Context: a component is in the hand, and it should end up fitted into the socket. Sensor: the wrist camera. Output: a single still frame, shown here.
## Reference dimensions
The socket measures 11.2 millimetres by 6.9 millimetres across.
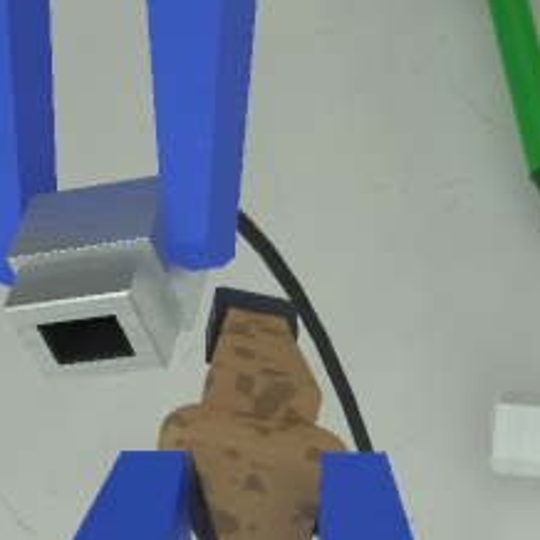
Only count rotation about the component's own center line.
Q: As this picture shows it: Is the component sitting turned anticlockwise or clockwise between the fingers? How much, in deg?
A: Clockwise, 14°
